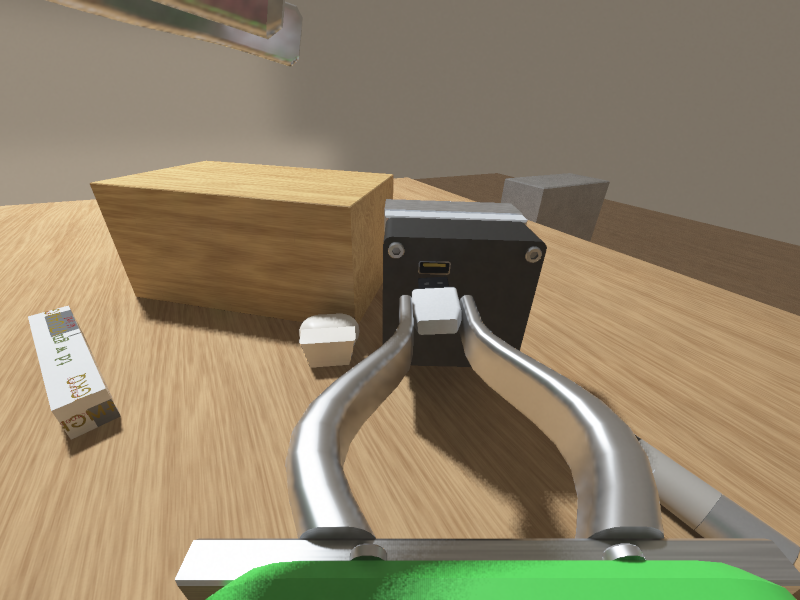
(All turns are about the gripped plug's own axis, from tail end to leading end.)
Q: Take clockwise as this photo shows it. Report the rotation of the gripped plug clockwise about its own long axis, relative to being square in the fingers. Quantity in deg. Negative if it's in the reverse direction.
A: -5

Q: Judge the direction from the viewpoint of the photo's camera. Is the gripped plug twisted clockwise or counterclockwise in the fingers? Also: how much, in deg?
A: counterclockwise, 5 degrees

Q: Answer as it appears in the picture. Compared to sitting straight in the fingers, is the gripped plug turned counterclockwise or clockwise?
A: counterclockwise

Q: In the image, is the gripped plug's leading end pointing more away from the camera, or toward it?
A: away
